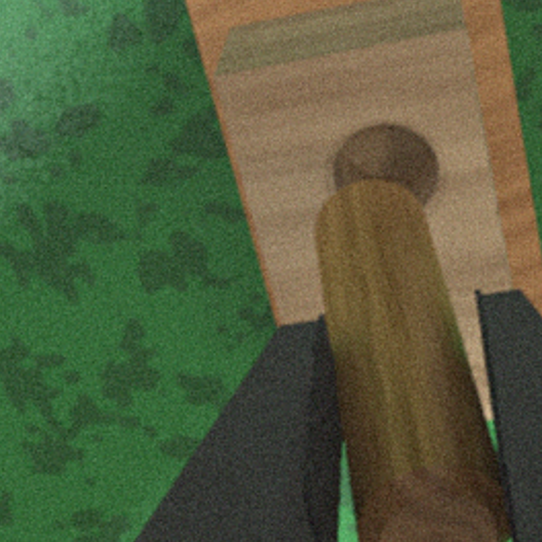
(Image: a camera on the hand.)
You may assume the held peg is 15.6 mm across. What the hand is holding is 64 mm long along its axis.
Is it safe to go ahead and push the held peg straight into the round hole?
Not yet. Swing the held peg's back end 7° to the left, pivoting on its leading end. Move the held peg 2.1 mm to the right and 0.6 mm toward the viewer. Then slide it straight in.
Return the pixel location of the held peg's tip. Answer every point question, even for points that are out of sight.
(369, 223)
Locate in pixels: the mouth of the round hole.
(385, 177)
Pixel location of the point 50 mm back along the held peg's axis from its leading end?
(419, 451)
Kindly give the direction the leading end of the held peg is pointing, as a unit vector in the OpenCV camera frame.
[-0.10, -0.51, 0.86]
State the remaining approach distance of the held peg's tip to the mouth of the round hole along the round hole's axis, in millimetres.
14.0 mm
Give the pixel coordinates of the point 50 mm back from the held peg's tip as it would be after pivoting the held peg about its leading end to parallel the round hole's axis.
(358, 441)
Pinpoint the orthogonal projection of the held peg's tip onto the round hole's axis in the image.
(384, 220)
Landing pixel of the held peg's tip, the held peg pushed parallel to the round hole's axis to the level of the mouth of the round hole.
(371, 180)
